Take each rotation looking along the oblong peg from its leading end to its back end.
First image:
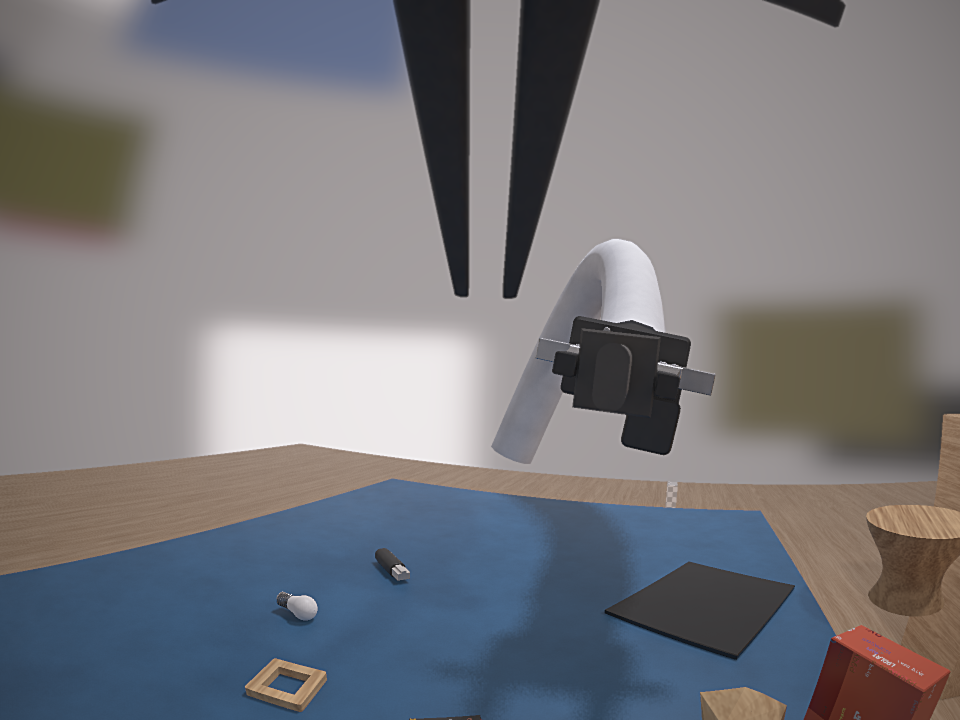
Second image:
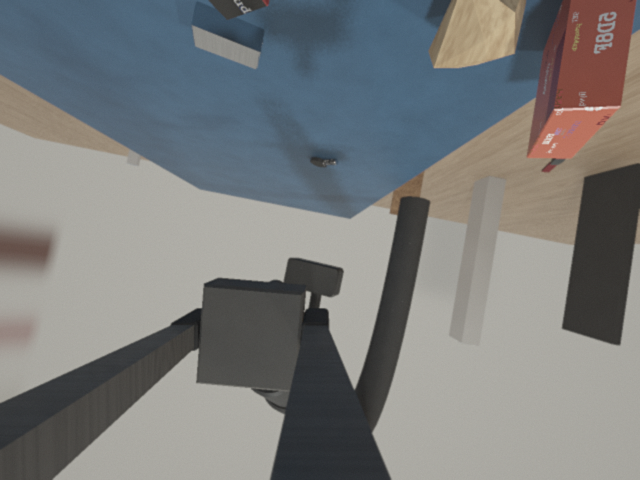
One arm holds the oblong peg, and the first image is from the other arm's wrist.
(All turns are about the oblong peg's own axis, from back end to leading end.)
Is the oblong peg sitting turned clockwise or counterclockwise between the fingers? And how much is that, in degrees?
counterclockwise, 5°
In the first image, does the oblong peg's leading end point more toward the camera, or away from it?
toward
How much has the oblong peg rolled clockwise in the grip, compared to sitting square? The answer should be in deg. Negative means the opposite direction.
-5
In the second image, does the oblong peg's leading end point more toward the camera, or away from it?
away
